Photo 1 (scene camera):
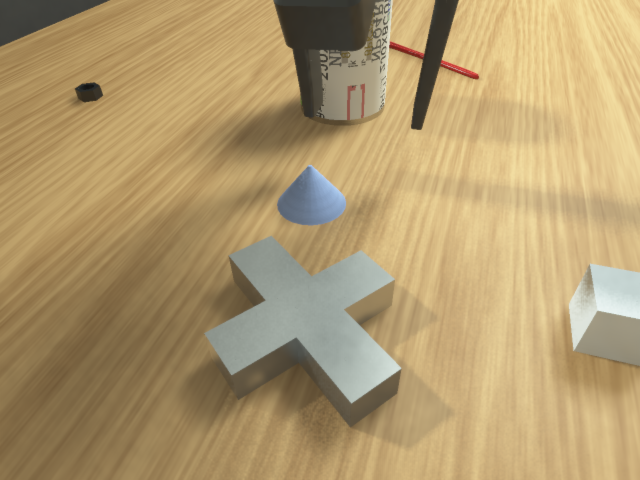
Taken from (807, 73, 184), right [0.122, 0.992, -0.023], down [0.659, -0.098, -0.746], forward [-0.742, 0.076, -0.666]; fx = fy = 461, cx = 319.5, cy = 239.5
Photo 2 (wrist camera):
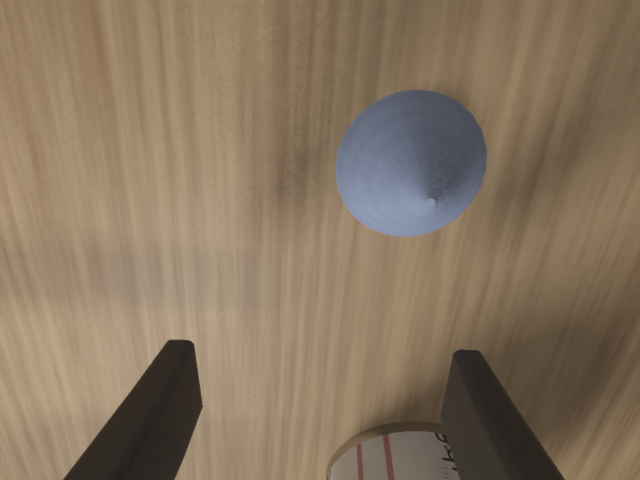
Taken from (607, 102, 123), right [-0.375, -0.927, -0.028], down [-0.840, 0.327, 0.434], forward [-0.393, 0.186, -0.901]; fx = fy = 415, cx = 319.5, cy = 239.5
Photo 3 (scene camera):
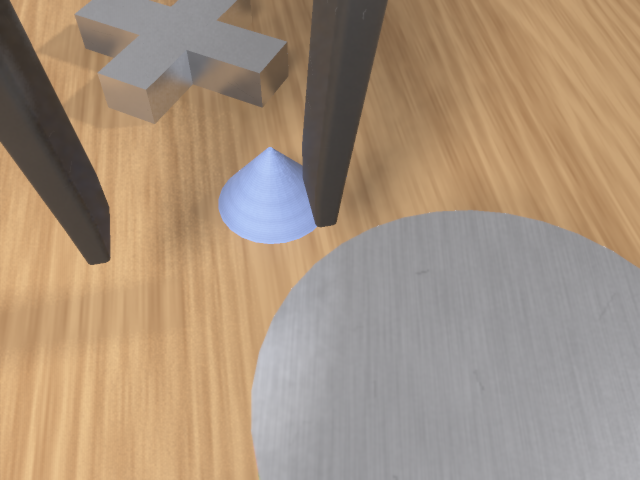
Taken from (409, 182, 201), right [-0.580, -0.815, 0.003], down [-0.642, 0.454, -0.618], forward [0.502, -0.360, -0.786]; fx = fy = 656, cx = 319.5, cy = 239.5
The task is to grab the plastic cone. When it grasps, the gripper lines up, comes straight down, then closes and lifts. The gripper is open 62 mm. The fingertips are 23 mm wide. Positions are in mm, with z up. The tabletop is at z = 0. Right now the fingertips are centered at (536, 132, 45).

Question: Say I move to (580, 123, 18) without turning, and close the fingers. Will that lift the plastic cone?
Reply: No
